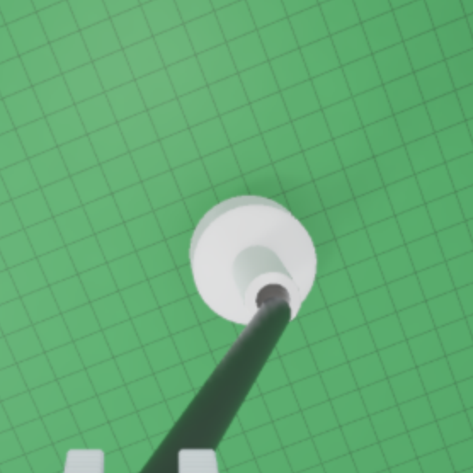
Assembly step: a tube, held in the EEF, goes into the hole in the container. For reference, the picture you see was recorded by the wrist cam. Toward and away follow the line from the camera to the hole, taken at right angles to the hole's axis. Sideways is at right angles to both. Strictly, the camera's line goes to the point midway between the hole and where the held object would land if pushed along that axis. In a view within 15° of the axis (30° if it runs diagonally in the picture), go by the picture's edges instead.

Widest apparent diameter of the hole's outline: 35 px
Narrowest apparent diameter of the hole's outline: 33 px

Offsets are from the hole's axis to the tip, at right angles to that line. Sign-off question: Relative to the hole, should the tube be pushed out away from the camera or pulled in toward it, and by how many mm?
In toward the camera, 1.4 mm
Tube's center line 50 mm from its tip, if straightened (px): [316, 390]
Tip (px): [275, 312]
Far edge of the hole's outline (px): [280, 315]
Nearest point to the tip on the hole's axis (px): [276, 305]
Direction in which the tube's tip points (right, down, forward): [0.31, -0.16, 0.94]

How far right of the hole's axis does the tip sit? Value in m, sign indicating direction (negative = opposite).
-0.0008

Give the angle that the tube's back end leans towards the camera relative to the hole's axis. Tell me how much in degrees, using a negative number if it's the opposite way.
9

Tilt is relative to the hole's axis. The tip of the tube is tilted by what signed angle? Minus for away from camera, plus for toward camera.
-9°
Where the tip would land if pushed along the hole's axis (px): [272, 306]
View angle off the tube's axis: 18 degrees
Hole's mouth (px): [273, 300]

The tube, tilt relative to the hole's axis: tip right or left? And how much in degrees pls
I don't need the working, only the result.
Right, 16 degrees

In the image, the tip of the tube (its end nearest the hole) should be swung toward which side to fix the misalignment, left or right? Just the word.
left
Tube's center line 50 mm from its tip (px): [229, 383]
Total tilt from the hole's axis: 18 degrees
